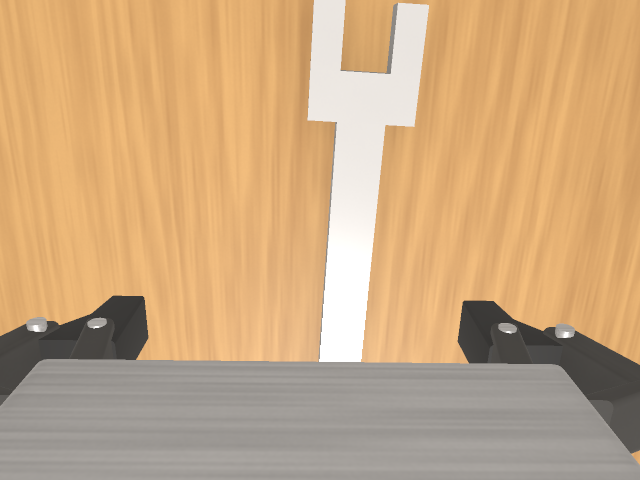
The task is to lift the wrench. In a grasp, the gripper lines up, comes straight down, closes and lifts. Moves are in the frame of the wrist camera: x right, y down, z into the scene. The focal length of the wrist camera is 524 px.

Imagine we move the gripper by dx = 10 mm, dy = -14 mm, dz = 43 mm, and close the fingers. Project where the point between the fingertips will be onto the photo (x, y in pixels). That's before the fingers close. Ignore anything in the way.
[334, 267]

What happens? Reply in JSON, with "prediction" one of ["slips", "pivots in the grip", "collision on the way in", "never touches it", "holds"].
{"prediction": "holds"}
